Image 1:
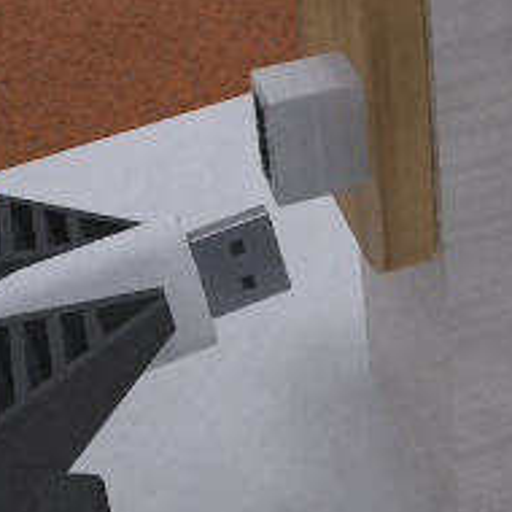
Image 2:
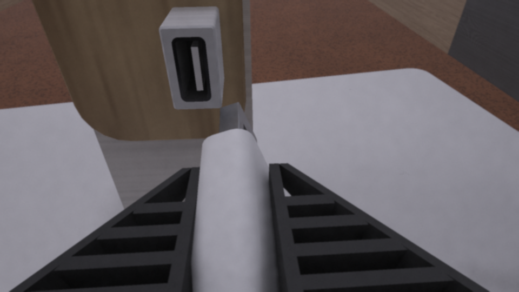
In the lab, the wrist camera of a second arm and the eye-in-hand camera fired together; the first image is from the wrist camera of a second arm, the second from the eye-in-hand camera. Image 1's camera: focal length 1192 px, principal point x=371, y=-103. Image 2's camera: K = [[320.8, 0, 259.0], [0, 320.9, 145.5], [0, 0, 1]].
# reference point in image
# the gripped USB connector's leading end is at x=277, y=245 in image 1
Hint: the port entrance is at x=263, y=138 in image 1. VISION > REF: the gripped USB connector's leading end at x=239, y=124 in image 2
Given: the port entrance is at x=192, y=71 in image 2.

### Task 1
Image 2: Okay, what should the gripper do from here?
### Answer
Tilt the gripped USB connector's rear end 7.1° nearer to the camera, pivoting on its tip. Twist it 18.7° clockwise, as seen from its rear end. Move the gripped USB connector 11 mm to the left and 11 mm nearer to the camera. Then push it straight in.

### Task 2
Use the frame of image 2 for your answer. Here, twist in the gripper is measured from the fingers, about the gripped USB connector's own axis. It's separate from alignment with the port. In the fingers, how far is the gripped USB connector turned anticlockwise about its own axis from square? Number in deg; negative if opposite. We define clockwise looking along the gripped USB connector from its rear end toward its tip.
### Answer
18.7
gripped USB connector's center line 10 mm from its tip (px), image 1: x=212, y=271
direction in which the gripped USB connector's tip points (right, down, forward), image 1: [0.93, -0.30, 0.23]
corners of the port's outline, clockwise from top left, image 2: x=174, y=41, x=201, y=40, x=208, y=98, x=184, y=99
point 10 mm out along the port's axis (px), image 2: x=186, y=94
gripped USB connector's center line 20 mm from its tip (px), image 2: x=241, y=194
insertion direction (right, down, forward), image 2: [-0.05, -0.60, 0.80]
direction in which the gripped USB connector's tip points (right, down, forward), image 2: [-0.06, -0.70, 0.72]
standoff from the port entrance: 1 mm
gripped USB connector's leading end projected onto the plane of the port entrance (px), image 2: x=239, y=121
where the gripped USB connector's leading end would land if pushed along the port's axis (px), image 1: x=286, y=243

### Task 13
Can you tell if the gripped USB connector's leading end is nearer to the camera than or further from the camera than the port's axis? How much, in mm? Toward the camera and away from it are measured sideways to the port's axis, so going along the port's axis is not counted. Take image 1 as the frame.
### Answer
0 mm
